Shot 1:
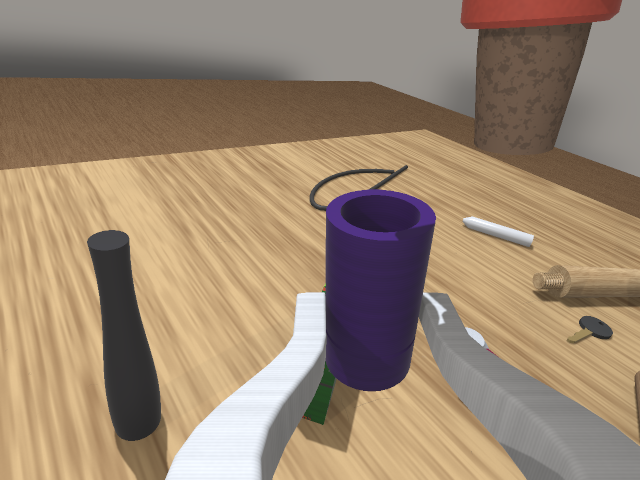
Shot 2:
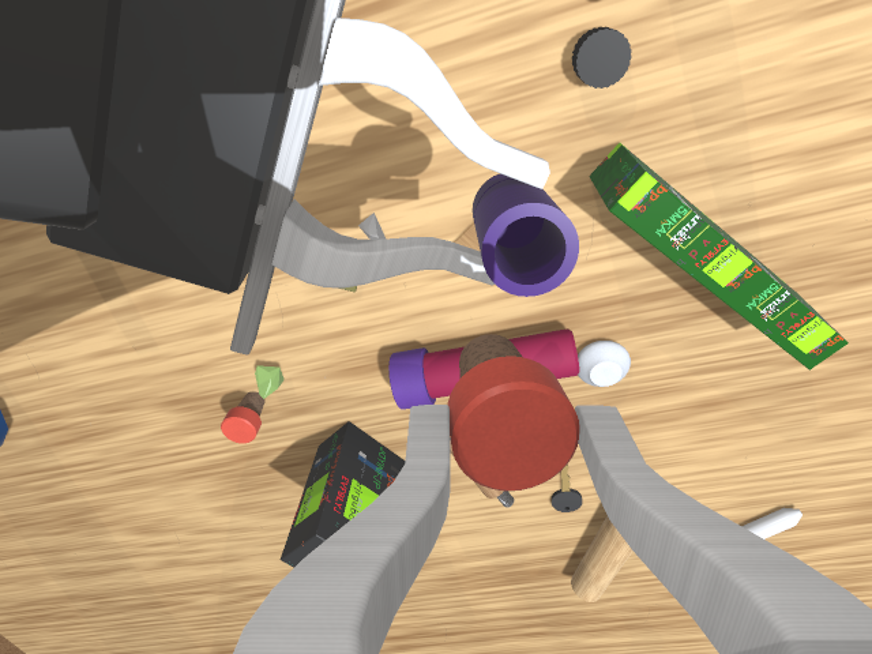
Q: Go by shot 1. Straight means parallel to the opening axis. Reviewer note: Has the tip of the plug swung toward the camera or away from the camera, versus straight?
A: The tip has swung 2° toward the camera.
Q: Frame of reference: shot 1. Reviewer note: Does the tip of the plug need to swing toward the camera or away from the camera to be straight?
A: The tip needs to swing 2° away from the camera.
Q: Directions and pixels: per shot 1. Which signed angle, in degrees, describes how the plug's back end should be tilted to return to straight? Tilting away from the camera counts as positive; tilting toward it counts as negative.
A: -2°
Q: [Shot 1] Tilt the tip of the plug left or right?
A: Left
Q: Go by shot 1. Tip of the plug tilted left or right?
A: Right
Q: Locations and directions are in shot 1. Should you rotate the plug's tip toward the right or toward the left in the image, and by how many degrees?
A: Toward the left, 5°
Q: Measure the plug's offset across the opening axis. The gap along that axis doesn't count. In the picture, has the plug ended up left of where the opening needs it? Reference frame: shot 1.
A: No
